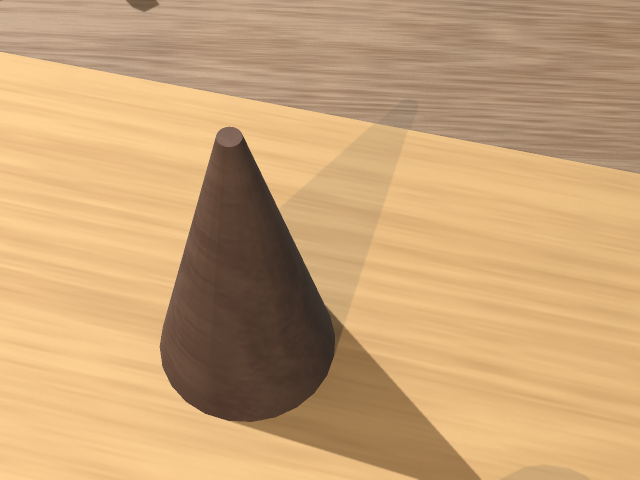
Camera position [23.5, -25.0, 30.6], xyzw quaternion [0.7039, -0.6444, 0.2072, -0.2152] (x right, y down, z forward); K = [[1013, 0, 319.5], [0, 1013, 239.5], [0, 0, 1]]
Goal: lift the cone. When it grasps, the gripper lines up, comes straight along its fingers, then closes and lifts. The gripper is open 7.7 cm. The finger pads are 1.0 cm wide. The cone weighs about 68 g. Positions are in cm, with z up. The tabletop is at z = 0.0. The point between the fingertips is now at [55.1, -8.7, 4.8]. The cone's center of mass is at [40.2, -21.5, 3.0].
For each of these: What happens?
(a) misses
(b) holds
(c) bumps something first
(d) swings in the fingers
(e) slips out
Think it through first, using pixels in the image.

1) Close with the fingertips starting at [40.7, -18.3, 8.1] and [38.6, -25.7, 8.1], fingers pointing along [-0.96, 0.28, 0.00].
Open fingertips: [123, 177] and [382, 260]
Their height above the table: 8.1 cm
Way in: clear.
The fingers overlap it by 1.5 cm from their tips.
Width at the pads: 2.2 cm
Once gripped, the pads press on it about 15° from head-on.
Weight: about 68 g
Center of mass: [243, 295]
The pads can hold that.
Answer: b
